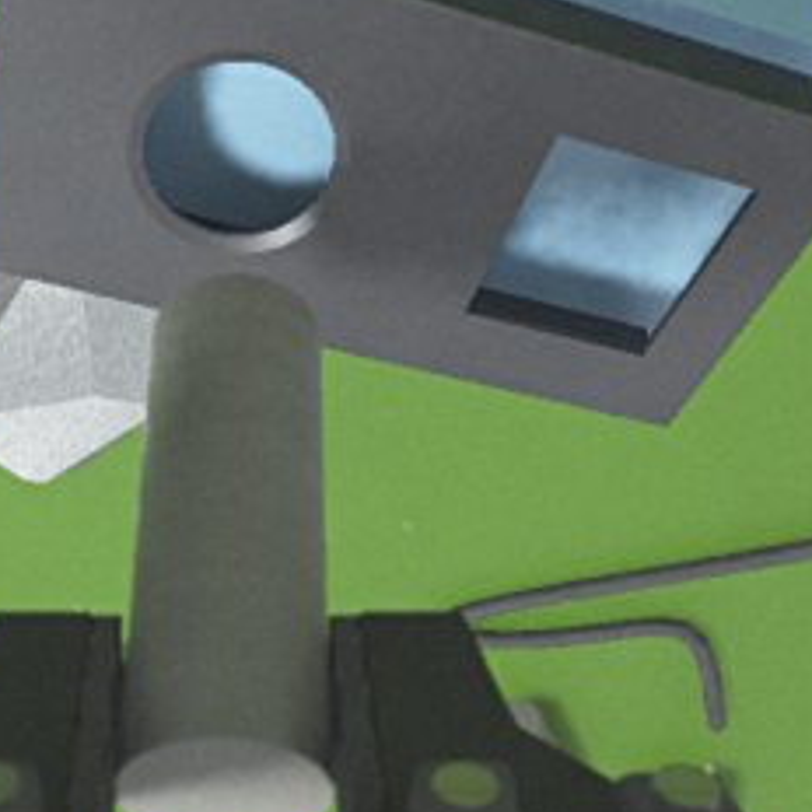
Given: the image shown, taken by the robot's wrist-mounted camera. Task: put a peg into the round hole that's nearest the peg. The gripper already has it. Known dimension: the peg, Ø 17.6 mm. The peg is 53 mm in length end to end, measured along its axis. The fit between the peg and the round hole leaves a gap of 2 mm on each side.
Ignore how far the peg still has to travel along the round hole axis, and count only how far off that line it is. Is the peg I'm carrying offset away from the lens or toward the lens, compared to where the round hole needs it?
It's offset away from the lens.
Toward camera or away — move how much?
3.8 mm toward the camera.
